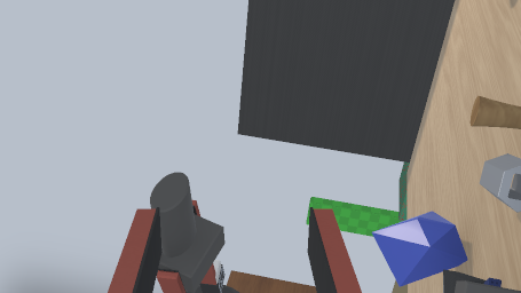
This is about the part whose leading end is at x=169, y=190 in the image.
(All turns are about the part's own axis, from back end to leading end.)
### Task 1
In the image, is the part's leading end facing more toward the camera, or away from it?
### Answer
Toward

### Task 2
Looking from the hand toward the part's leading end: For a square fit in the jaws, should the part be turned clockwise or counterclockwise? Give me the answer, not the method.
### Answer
Clockwise

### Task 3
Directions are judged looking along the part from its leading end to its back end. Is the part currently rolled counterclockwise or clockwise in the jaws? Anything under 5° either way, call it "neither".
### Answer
Clockwise
